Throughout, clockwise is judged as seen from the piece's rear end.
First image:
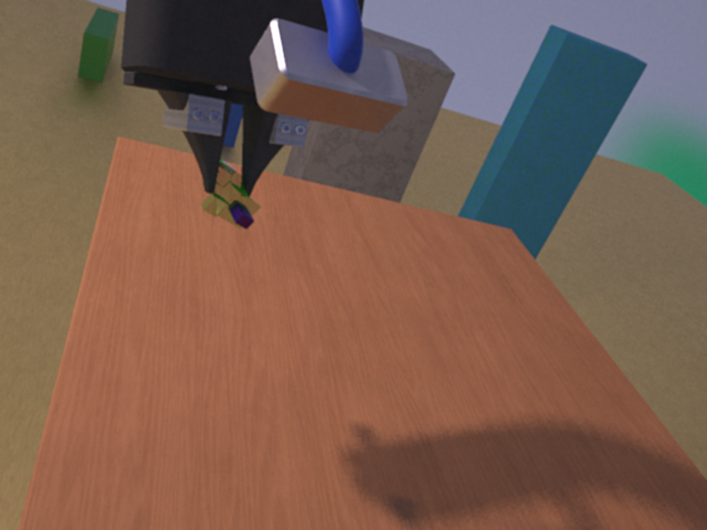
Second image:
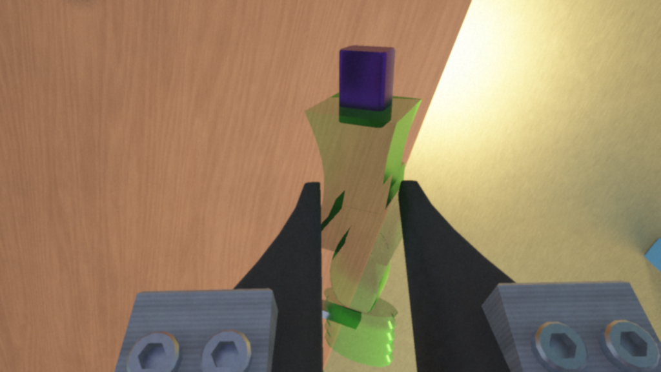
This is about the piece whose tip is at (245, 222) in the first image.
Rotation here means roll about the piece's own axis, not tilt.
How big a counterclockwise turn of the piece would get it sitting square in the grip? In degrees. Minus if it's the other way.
-27
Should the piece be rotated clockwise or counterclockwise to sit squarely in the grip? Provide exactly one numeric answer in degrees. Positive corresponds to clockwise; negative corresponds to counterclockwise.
27
